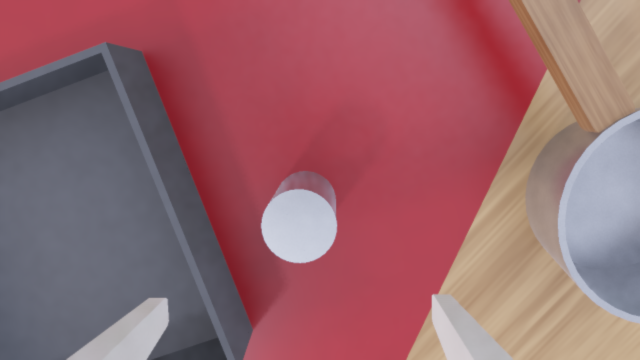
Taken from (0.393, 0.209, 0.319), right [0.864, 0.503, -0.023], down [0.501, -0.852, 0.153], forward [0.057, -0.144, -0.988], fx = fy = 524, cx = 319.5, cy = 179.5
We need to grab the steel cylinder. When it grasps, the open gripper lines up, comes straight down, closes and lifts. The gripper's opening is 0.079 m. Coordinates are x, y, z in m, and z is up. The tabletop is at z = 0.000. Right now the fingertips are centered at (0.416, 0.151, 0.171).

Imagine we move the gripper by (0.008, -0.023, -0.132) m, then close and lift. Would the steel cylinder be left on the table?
Yes.

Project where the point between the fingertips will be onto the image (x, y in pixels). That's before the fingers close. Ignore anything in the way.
(306, 255)

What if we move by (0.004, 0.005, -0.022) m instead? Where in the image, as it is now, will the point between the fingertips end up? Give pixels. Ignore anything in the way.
(319, 276)
